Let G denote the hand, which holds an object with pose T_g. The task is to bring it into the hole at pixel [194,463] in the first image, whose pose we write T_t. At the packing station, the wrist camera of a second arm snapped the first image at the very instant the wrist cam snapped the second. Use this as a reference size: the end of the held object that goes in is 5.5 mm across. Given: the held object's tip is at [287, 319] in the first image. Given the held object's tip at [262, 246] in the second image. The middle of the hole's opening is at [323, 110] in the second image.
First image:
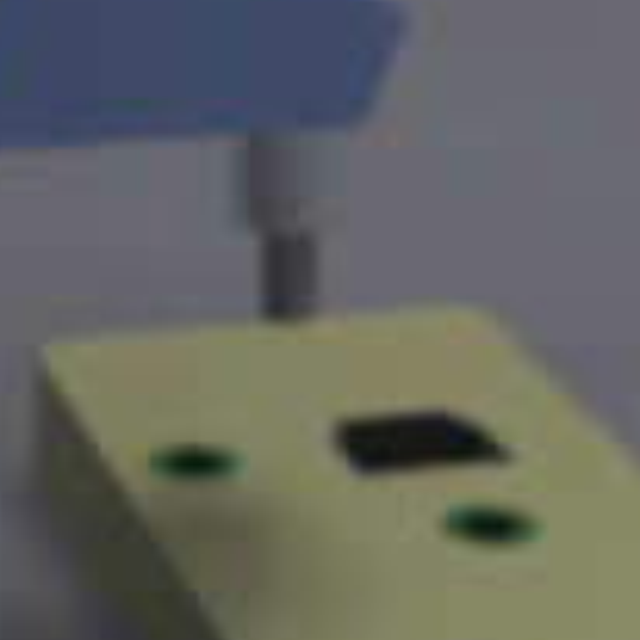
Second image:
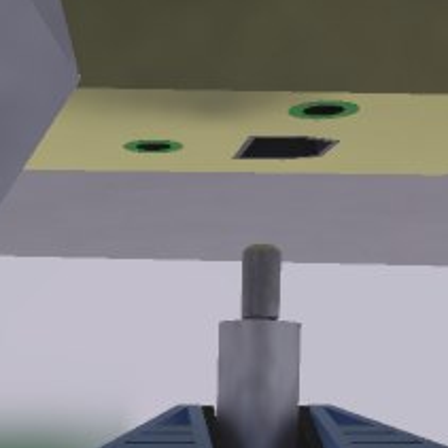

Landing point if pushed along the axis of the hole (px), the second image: [263, 121]
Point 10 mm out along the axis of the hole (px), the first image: [197, 371]
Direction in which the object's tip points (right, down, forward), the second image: [0.03, -1.00, 0.00]

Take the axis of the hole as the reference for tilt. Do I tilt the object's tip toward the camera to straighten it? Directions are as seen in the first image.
Yes.

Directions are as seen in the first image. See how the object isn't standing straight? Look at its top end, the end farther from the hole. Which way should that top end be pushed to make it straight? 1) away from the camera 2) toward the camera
1

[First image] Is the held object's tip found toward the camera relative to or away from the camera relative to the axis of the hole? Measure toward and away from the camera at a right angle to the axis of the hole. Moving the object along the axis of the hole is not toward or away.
Toward
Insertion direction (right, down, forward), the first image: [0.00, 0.85, 0.52]
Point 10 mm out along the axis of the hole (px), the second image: [322, 184]
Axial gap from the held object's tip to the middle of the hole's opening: 1.76 cm
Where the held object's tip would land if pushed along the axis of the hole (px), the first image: [279, 483]
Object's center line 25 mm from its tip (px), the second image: [257, 420]
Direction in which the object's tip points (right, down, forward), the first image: [0.04, 0.83, 0.55]

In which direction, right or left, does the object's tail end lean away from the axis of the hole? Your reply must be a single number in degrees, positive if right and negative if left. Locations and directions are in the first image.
-2
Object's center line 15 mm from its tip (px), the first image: [290, 172]

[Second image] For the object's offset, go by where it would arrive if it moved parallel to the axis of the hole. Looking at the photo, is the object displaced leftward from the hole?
Yes

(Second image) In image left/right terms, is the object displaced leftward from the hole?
Yes
